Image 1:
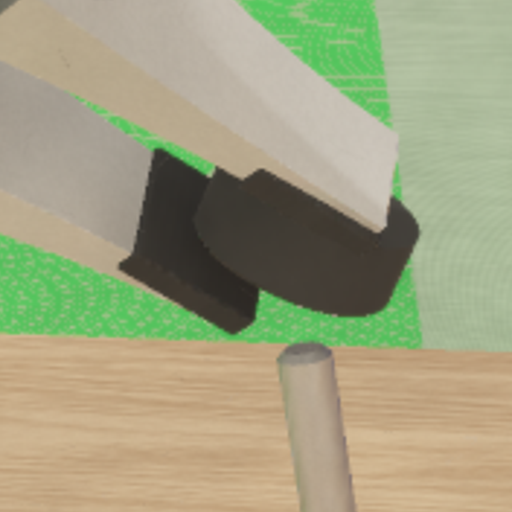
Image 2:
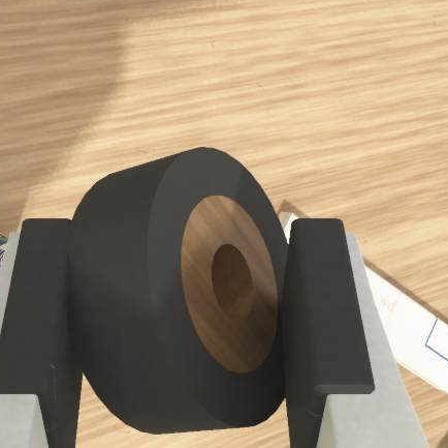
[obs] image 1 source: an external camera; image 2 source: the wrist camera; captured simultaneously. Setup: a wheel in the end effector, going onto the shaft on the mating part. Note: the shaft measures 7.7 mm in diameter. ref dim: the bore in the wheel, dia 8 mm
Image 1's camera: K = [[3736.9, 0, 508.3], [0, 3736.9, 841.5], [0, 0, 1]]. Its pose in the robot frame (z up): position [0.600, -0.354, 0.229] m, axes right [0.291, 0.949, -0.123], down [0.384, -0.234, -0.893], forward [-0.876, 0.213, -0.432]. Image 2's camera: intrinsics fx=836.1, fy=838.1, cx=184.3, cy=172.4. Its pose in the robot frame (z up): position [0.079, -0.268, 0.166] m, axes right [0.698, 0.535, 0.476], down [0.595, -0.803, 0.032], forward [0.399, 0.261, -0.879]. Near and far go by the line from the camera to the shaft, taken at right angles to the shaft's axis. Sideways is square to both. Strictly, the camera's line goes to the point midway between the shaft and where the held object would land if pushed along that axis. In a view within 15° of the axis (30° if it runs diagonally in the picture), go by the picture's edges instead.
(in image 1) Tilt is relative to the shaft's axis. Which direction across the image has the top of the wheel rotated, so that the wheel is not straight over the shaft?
Right
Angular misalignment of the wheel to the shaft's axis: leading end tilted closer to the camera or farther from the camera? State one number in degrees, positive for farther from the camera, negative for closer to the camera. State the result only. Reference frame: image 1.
7.7
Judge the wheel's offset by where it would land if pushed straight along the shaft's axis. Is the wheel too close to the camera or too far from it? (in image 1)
Too far
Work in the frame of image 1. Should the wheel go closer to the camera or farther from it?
Closer
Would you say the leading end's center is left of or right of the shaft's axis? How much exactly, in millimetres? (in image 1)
0.0 mm
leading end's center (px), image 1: (290, 263)
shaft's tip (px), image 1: (303, 347)
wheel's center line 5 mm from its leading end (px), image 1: (304, 231)
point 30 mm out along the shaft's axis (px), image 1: (269, 128)
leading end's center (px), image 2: (146, 298)
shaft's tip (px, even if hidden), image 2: (150, 328)
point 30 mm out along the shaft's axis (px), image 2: (296, 393)
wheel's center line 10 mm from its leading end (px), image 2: (223, 284)
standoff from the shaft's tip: 9.4 mm
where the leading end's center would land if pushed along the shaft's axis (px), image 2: (112, 285)
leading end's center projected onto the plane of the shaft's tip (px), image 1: (300, 330)
